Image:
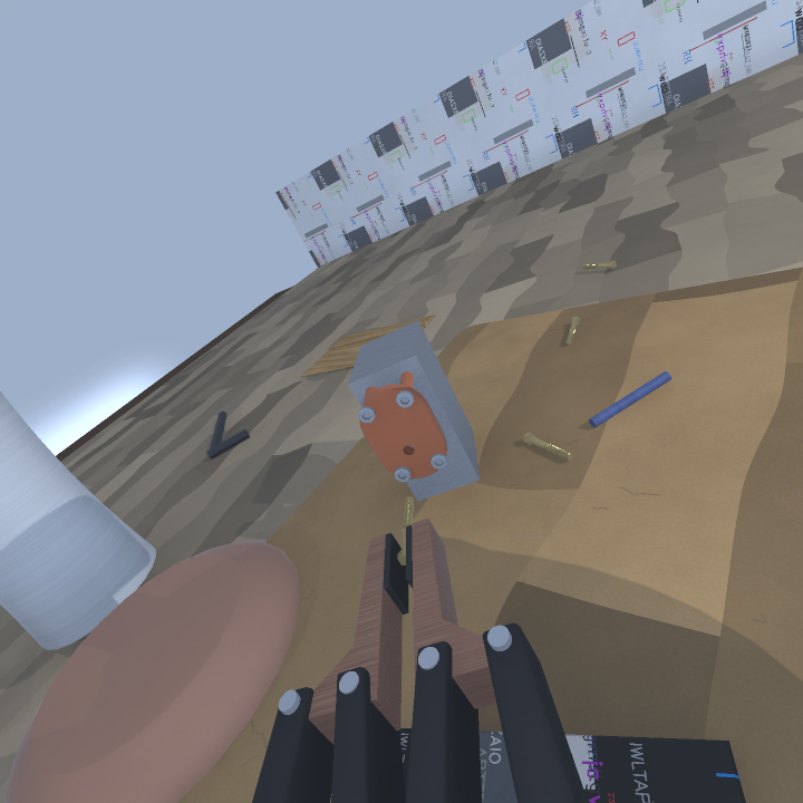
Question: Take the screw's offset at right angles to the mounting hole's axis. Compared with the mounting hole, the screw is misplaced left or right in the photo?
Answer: Right
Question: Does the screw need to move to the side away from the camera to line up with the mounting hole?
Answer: No
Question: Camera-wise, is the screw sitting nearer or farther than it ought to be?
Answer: farther
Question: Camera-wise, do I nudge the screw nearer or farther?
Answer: nearer
